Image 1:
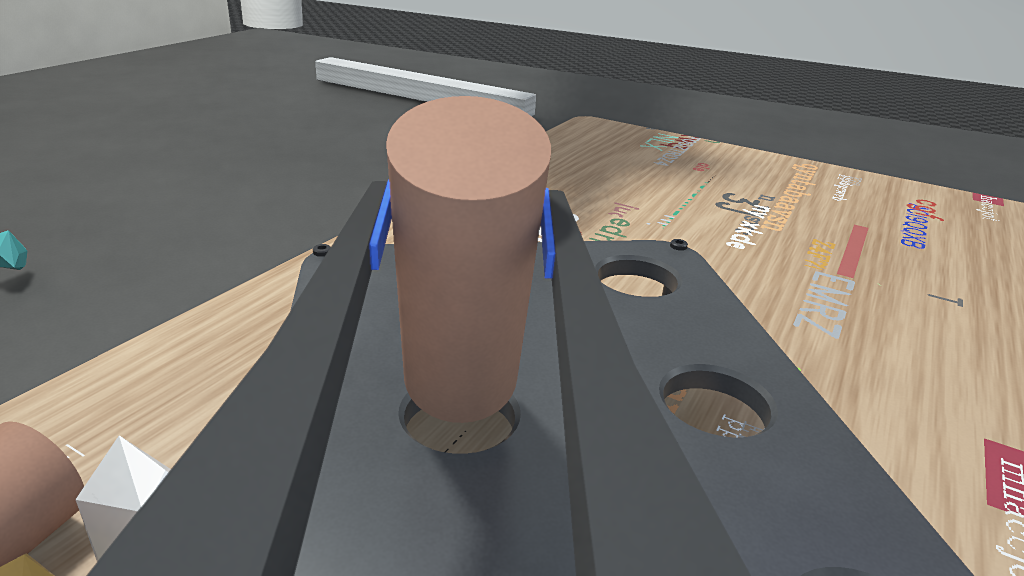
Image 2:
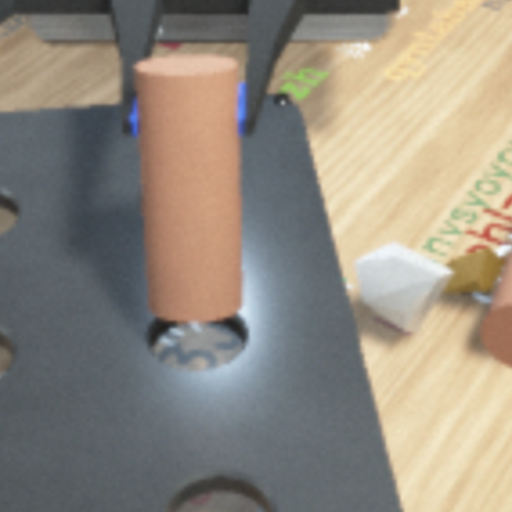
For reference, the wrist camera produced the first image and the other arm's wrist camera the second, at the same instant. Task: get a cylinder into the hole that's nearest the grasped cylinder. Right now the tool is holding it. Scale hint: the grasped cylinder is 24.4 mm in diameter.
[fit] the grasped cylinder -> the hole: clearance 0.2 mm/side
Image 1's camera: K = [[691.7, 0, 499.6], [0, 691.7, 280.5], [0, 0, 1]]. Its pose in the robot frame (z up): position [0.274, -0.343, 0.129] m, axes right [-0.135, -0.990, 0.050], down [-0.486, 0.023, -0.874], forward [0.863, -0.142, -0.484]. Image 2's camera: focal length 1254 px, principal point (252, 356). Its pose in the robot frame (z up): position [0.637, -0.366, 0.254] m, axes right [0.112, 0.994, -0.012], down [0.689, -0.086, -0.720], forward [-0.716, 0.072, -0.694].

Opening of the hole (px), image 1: (459, 410)
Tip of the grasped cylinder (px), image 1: (460, 372)
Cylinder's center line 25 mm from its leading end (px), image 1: (463, 298)
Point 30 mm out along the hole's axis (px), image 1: (463, 294)
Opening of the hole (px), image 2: (197, 334)
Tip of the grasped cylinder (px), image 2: (195, 304)
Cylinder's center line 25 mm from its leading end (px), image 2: (192, 211)
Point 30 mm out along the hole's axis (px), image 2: (192, 245)
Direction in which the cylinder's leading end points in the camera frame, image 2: [0.02, 0.91, 0.40]
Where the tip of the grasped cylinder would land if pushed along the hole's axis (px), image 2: (197, 334)
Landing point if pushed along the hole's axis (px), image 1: (459, 410)
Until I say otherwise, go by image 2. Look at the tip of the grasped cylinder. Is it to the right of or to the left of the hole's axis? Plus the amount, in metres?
0.0000 m
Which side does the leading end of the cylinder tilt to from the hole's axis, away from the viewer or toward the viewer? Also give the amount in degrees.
20° toward
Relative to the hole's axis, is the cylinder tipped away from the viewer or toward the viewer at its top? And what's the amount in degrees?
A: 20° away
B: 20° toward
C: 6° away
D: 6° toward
A
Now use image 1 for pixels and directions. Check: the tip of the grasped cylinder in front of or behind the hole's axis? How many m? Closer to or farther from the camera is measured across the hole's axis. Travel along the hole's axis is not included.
0.0000 m
